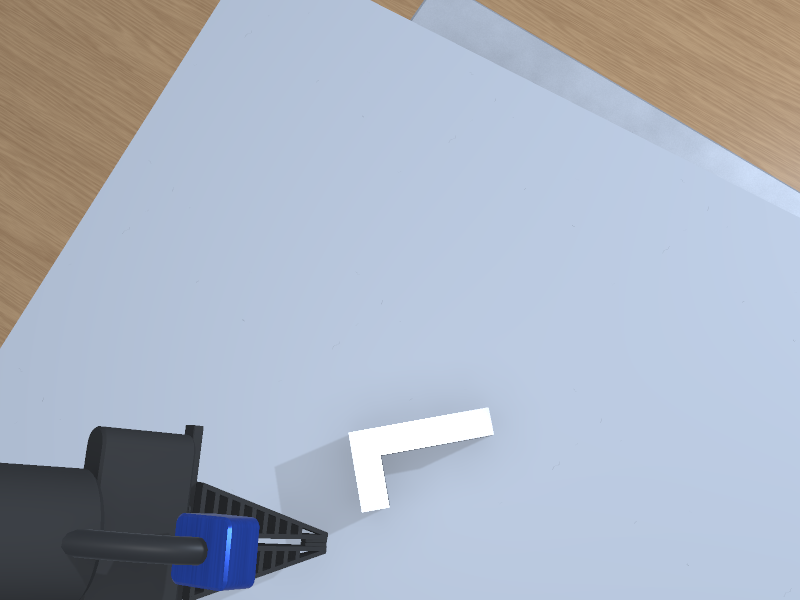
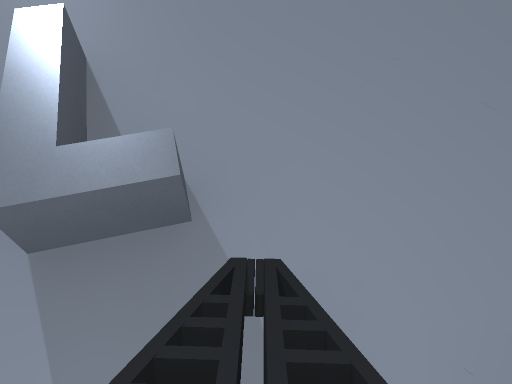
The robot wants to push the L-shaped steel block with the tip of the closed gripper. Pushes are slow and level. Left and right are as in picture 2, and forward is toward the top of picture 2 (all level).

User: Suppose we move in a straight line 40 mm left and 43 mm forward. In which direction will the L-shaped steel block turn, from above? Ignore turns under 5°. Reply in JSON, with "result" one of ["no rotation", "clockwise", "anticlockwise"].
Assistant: {"result": "anticlockwise"}
